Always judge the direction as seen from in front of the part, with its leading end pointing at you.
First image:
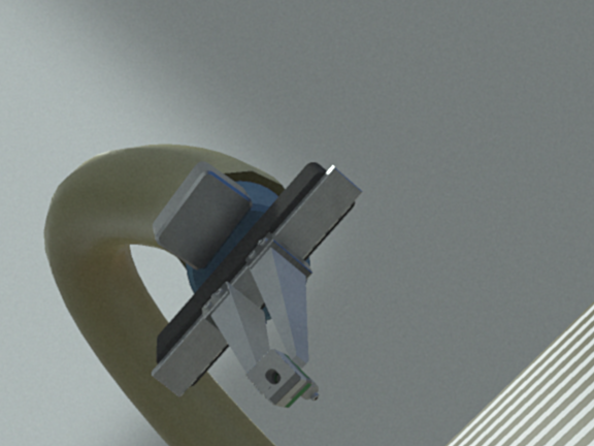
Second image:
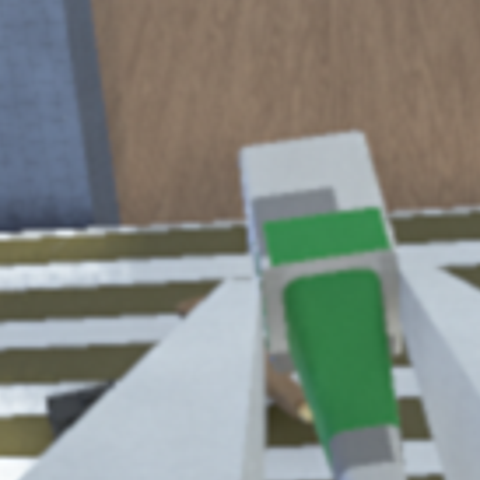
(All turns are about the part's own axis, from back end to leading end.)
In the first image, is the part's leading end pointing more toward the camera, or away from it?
Toward
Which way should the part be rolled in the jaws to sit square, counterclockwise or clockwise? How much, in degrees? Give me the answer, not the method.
1° counterclockwise
